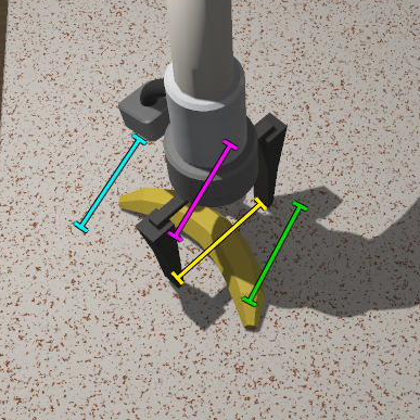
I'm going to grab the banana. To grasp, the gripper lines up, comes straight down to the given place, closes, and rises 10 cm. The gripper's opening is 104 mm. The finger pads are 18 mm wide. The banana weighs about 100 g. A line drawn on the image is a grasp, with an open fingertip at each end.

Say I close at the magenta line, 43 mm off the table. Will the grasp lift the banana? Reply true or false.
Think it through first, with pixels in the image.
Open fingertips: (175, 236) and (230, 144)
Way in: clear.
Between the pads: nothing. They close 14 mm short of it.
Answer: false
